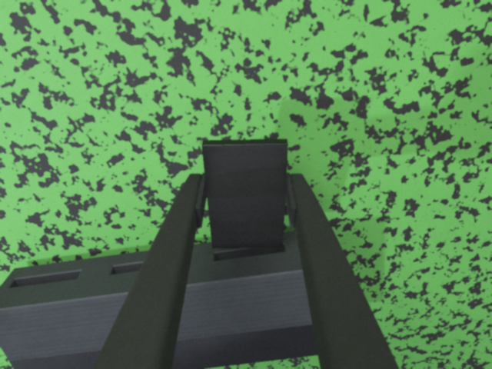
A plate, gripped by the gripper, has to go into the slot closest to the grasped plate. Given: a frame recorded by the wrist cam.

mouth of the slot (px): (249, 251)
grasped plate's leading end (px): (247, 245)
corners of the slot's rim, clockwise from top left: (214, 252), (284, 243), (285, 250), (213, 260)
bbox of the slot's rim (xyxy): [213, 243, 285, 260]
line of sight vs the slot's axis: 53°
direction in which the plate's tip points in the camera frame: [0.02, 0.80, 0.59]
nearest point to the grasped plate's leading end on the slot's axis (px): (247, 238)
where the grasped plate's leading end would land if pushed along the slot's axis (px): (249, 258)
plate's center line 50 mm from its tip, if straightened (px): (230, 147)

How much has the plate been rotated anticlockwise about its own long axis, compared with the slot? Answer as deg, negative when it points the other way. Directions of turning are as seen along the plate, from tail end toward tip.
-2

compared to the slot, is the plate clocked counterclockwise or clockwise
clockwise

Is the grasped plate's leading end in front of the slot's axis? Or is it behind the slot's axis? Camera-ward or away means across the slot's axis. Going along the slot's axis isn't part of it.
in front

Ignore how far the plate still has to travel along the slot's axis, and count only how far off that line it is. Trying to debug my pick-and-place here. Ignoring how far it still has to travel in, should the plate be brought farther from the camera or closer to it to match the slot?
Farther

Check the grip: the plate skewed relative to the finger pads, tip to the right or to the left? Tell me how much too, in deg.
right, 1°

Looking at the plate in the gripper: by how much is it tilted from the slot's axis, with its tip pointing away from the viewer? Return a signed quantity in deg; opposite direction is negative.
10

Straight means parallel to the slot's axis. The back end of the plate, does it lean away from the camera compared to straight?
No

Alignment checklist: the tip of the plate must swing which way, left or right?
right

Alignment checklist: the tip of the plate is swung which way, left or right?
left
